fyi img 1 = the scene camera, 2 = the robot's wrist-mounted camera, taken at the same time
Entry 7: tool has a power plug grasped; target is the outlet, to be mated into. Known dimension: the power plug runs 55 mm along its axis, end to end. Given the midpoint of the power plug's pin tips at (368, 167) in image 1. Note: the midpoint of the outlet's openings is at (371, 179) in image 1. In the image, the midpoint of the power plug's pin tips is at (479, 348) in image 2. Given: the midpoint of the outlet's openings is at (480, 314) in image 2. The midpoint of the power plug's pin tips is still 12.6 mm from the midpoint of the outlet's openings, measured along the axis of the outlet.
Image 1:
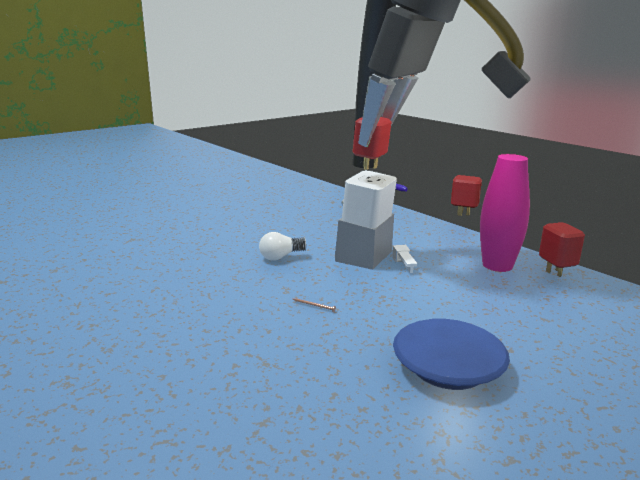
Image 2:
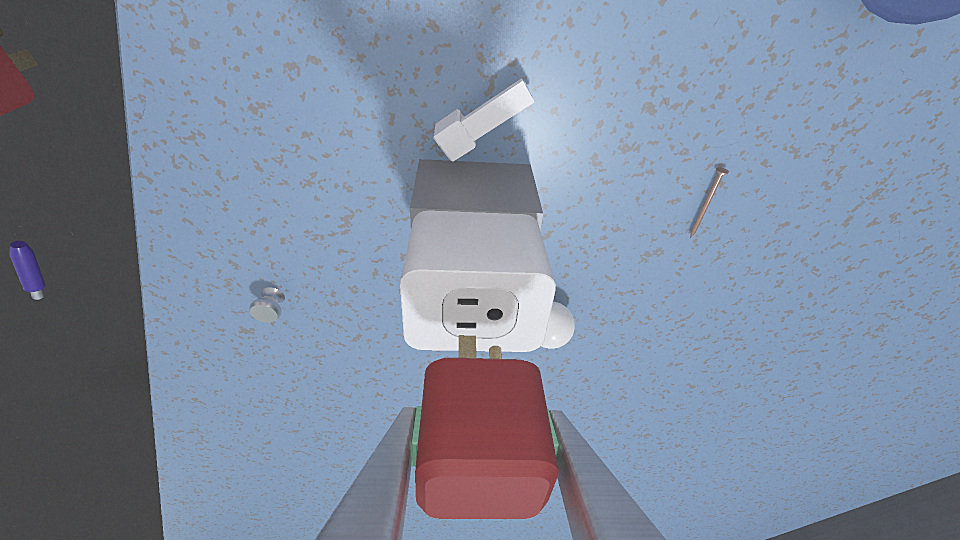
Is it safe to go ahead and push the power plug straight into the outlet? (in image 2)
Not yet. Move the power plug 0.0007 m right and 0.0058 m closer to the camera. Then guide it straight in.
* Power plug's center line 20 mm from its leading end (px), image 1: (370, 150)
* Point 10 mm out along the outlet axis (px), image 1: (372, 171)
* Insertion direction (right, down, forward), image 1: [-0.09, 0.92, 0.39]
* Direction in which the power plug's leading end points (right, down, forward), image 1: [-0.09, 0.92, 0.39]
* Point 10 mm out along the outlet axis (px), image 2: (480, 332)
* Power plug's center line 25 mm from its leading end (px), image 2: (481, 405)
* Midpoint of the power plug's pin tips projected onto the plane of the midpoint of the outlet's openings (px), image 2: (478, 324)
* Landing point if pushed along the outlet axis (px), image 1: (366, 178)
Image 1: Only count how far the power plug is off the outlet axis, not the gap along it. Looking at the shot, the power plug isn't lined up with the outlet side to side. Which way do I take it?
Right
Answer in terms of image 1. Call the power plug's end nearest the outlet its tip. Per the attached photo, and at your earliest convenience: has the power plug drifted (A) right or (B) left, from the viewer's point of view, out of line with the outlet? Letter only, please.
B
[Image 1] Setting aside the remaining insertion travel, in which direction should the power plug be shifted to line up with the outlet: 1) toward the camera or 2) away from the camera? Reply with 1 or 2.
1
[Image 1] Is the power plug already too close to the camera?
No
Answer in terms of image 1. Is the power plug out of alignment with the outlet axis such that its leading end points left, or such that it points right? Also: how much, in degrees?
0 degrees
